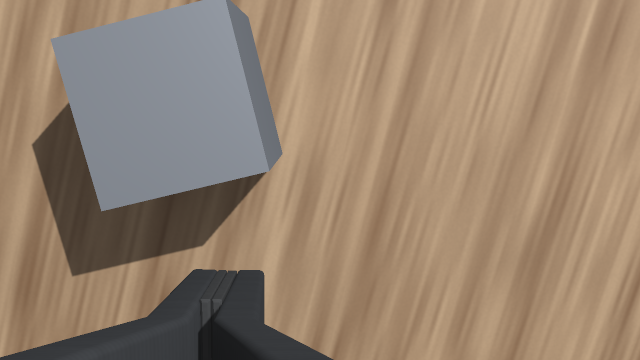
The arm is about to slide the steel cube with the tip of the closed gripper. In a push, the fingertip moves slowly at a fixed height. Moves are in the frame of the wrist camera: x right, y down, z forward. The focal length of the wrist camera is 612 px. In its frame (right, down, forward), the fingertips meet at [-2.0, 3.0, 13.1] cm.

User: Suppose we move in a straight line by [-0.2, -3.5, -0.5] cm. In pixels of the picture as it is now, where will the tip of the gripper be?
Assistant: [216, 154]

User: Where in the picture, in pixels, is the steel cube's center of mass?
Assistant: [182, 104]

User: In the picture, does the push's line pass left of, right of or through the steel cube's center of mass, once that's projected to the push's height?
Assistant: Right of it

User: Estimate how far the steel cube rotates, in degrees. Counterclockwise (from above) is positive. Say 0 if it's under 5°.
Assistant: 8
